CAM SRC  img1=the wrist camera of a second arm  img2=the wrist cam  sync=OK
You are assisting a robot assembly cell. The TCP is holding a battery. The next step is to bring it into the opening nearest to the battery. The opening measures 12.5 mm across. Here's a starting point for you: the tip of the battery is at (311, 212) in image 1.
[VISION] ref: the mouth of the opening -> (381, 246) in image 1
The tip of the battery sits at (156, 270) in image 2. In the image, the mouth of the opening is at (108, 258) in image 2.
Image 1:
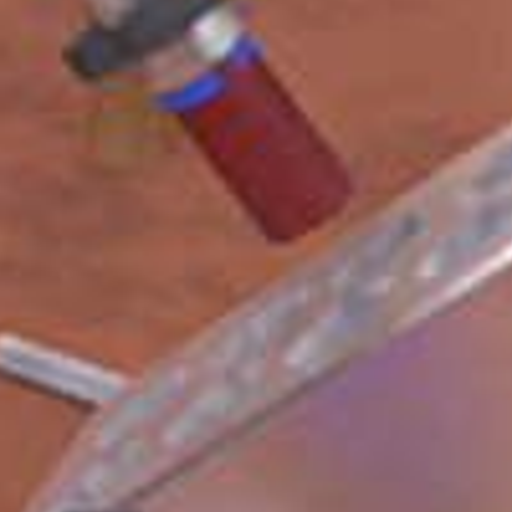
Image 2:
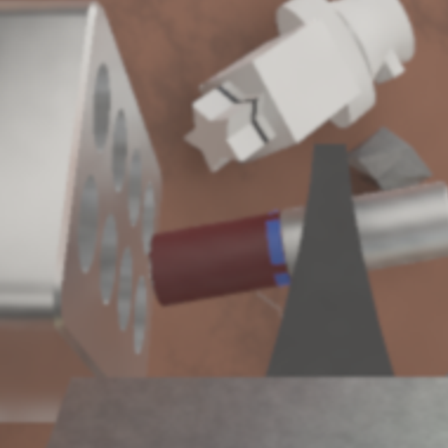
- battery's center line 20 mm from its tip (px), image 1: (194, 54)
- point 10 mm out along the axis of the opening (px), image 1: (316, 167)
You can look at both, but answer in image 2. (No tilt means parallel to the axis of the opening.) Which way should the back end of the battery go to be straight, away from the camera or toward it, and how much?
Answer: Away from the camera, 5 degrees.
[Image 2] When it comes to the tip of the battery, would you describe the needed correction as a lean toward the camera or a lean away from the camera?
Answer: Toward
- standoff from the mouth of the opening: 6.5 mm
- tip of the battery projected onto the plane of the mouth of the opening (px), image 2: (112, 270)
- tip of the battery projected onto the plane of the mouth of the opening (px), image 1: (353, 263)
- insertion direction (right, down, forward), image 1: [0.63, 0.77, 0.03]
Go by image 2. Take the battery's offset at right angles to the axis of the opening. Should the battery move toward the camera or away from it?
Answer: toward
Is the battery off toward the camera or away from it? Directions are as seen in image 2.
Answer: away
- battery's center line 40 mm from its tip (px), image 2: (425, 221)
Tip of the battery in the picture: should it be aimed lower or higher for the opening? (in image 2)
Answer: higher
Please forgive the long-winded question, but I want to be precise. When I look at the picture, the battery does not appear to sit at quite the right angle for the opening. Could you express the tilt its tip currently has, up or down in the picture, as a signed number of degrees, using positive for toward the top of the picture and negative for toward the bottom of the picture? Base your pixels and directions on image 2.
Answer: -10°
